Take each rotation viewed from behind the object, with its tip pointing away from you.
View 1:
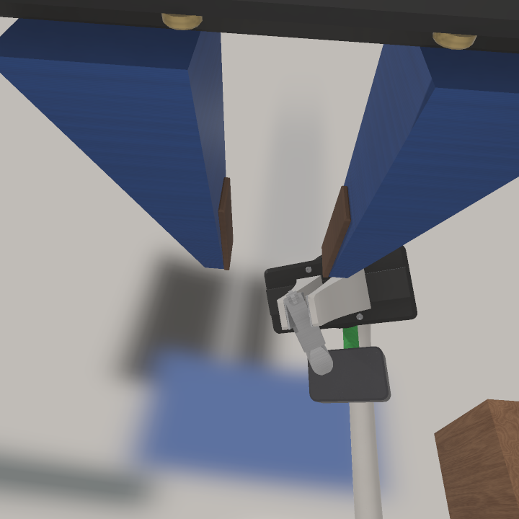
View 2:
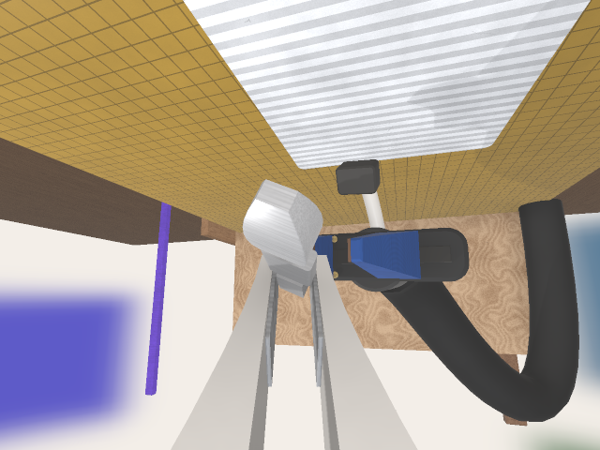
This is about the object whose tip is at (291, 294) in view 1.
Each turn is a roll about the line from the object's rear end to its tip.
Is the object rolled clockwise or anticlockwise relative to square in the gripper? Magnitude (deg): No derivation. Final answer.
clockwise, 24°
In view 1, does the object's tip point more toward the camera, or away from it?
toward
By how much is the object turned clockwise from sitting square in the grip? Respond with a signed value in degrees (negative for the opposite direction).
24
